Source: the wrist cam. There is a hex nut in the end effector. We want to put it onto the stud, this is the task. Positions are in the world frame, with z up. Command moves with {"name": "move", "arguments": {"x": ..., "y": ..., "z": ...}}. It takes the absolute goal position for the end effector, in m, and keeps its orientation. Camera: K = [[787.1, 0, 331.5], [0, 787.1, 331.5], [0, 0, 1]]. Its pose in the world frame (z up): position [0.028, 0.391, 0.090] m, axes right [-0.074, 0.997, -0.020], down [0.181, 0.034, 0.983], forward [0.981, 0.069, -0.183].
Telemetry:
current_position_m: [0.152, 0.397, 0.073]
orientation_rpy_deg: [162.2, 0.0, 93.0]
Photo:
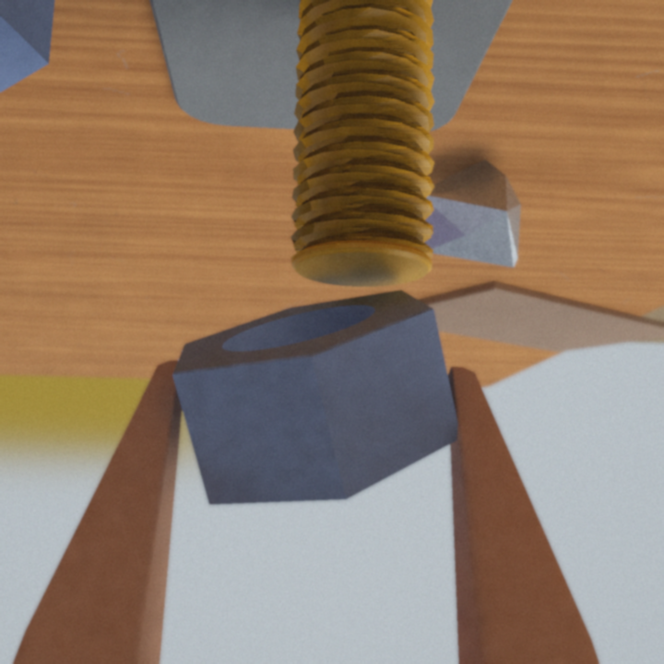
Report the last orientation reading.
[162.2, 0.0, 93.0]
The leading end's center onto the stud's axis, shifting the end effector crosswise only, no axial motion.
{"name": "move", "arguments": {"x": 0.156, "y": 0.407, "z": 0.073}}
